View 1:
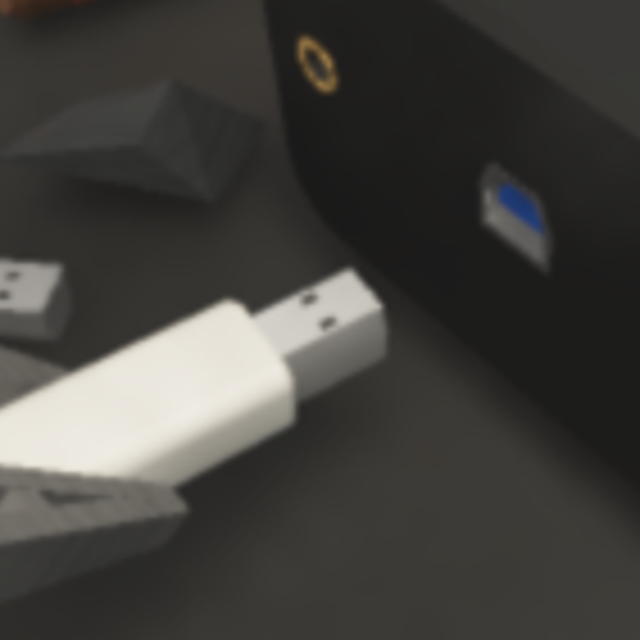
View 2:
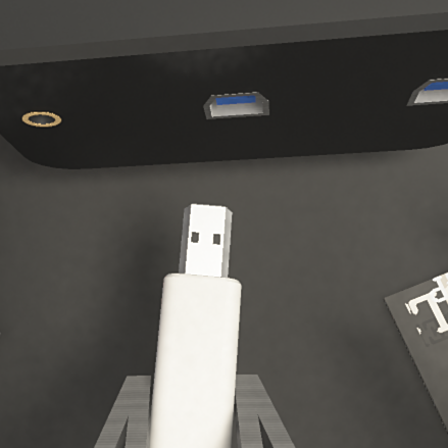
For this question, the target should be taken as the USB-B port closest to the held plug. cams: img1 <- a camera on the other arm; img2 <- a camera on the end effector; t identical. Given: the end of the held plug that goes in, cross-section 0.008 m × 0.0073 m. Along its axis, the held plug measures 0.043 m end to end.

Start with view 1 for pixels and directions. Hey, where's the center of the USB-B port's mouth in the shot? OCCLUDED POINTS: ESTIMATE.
(514, 215)

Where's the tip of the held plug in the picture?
(366, 308)

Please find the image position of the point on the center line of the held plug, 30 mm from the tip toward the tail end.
(95, 446)

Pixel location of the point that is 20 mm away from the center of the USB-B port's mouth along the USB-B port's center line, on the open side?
(362, 315)

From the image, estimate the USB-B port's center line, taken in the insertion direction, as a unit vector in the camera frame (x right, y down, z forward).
[0.71, -0.51, 0.48]

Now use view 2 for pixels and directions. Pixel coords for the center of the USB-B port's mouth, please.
(236, 105)

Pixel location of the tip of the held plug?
(208, 210)

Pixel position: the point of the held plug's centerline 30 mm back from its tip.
(193, 395)

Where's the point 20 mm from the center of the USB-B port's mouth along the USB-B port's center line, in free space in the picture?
(241, 224)

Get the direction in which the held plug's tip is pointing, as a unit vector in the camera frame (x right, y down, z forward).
[0.10, -0.95, 0.31]

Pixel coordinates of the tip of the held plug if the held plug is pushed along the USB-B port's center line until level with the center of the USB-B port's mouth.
(205, 123)

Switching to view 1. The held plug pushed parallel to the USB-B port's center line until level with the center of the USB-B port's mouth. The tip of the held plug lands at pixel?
(479, 235)

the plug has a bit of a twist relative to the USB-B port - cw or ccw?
cw

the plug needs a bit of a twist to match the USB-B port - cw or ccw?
ccw

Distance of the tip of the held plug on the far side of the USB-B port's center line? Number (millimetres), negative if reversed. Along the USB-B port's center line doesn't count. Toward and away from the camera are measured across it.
+9.2

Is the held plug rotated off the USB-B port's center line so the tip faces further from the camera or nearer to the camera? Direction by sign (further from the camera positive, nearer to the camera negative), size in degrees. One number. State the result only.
-2

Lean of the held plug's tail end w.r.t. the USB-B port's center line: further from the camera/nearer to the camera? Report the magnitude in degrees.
further, 2°
